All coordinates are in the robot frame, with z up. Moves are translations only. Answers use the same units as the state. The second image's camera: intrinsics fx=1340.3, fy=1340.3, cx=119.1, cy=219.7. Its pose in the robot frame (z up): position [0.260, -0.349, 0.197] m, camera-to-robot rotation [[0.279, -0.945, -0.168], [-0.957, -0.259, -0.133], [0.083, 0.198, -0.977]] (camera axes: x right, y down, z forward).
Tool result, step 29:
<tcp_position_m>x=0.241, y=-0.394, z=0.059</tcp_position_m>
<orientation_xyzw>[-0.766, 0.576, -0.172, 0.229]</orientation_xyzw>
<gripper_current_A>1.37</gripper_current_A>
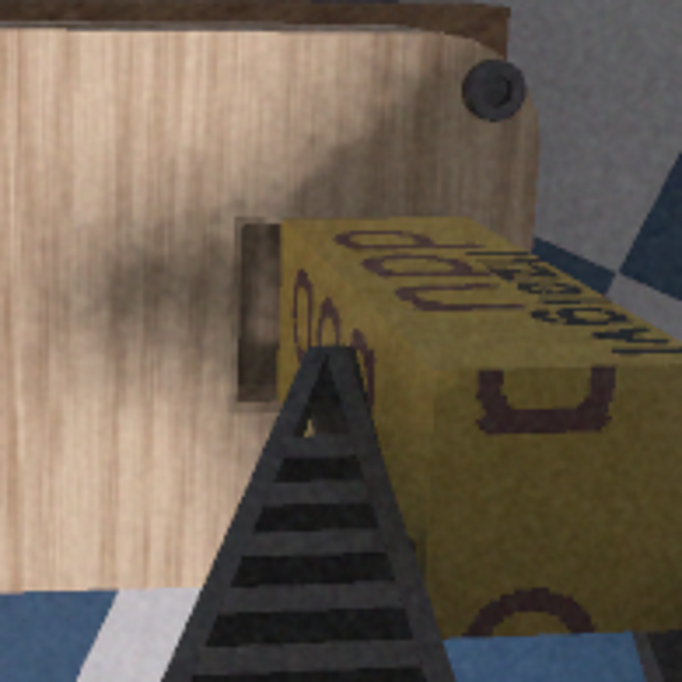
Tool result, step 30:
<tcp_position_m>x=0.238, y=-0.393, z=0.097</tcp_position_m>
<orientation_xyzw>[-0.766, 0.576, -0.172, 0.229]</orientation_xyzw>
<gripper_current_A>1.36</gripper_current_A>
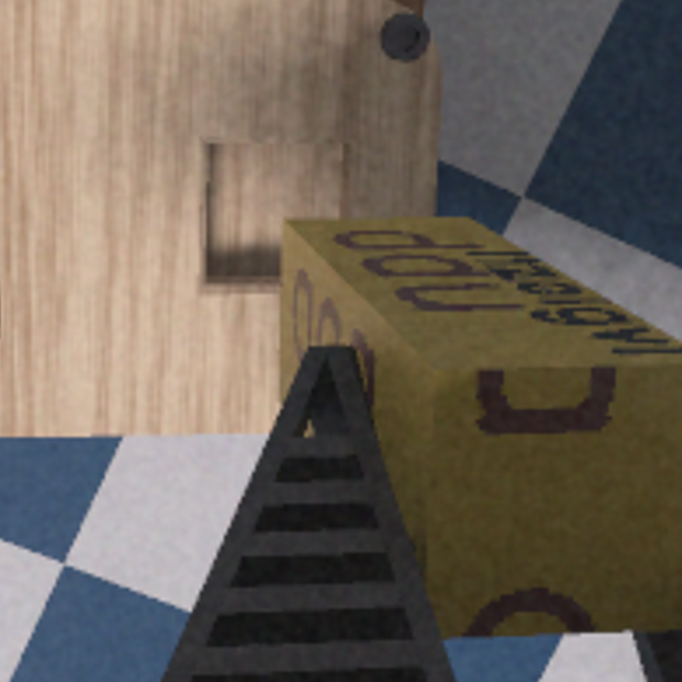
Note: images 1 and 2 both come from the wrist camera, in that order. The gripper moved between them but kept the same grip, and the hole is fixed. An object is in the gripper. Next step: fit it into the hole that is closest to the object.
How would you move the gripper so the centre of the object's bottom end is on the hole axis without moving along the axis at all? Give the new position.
x=0.239, y=-0.392, z=0.097
